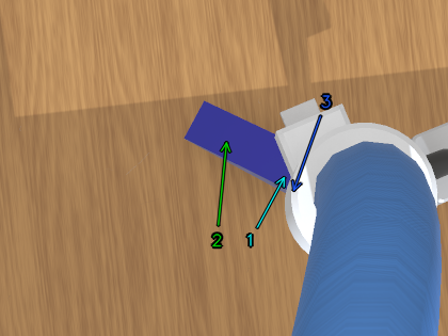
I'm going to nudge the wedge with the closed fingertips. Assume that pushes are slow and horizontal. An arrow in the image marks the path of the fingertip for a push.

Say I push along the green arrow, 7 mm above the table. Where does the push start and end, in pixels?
From [218, 225] to [226, 142]

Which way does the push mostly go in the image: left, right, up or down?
up

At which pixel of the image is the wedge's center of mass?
[260, 153]

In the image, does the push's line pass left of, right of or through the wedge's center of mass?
Left of it

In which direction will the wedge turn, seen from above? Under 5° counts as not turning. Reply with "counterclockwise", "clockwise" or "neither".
clockwise
